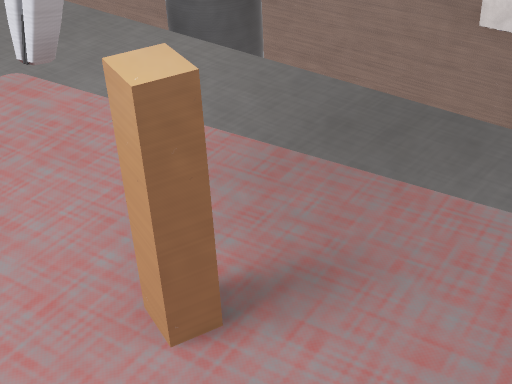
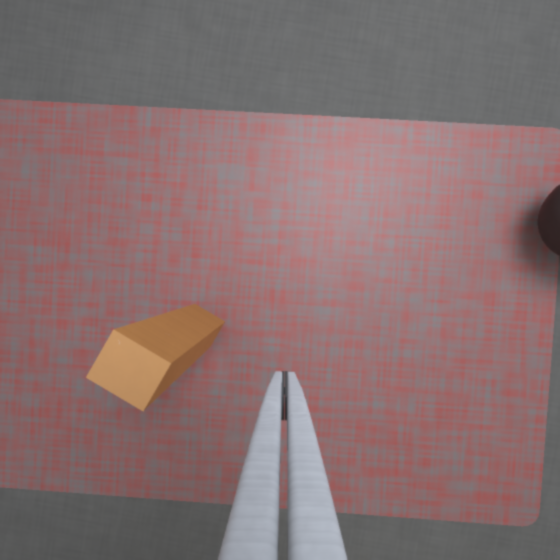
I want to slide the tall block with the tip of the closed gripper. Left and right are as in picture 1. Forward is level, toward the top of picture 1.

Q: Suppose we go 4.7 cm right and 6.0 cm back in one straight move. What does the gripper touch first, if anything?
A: The tall block
